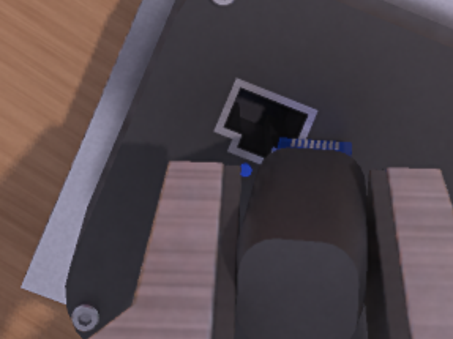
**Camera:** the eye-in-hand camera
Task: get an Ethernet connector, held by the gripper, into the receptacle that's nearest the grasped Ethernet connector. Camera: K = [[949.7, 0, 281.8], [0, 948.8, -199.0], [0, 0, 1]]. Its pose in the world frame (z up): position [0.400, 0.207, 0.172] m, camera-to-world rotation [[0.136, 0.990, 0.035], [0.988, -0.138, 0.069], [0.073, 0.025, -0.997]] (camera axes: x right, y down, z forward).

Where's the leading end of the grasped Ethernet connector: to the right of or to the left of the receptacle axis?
Right

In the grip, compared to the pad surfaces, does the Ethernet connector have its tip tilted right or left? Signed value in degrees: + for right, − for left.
6

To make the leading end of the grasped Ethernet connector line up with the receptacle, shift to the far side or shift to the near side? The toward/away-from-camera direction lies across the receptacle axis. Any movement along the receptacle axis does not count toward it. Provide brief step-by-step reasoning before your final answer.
Tip at (315, 160), receptacle at (266, 120)
Gap along the axis ≈ 1.1 mm
Pushed straight in, it lands at (314, 157)
Its miss has a component of 46.8 px to the far side
Scale that way ≈ 6.07 px/mm
Offset = 46.8 / 6.07 = 7.7 mm
Final answer: Near side

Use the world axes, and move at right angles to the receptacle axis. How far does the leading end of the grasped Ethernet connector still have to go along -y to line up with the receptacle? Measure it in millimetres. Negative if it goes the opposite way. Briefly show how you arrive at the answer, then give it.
Move right ≈ -6.4 mm, along [-0.07, 1.00, 0.00]
Move to the far side ≈ -7.7 mm, along [1.00, 0.07, 0.00]
y: -6.4 × 1.0 + -7.7 × 0.07 = -6.9 mm
Final answer: 6.9

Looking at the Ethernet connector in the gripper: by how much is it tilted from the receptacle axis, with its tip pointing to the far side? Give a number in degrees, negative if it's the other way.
4

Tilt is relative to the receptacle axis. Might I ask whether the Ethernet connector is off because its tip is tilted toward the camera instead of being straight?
No

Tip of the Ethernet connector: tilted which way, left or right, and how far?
8° to the right

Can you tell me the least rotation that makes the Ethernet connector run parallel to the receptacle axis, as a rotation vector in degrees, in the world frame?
[-9, 3, 0]

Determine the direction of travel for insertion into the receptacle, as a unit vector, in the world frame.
[0.00, 0.00, -1.00]

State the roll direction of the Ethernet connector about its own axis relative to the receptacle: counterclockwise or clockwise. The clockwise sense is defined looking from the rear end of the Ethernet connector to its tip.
Counterclockwise

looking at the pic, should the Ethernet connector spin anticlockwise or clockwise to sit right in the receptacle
clockwise

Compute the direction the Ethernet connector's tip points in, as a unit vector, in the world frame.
[0.06, 0.15, -0.99]
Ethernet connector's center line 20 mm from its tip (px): (308, 211)
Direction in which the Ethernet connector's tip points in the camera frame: [0.08, 0.01, 1.00]
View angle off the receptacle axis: 20°
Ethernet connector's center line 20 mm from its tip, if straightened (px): (330, 217)
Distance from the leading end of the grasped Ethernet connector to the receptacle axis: 10.0 mm
